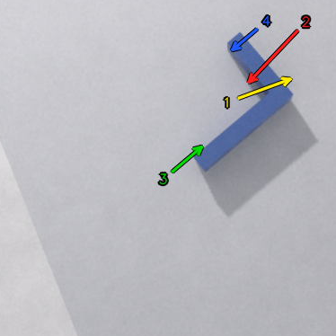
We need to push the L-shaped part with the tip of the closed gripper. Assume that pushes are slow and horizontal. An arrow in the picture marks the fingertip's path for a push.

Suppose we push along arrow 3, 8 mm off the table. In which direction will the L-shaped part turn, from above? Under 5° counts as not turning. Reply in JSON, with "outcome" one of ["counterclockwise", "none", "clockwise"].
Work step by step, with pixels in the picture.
The push goes from (172, 171) to (201, 147).
In the picture, it goes mostly right.
The center of mass is at (247, 105).
The push's line passes through the center of mass.
Pushing right, through the center of mass, slides it with almost no turn.
Answer: {"outcome": "none"}
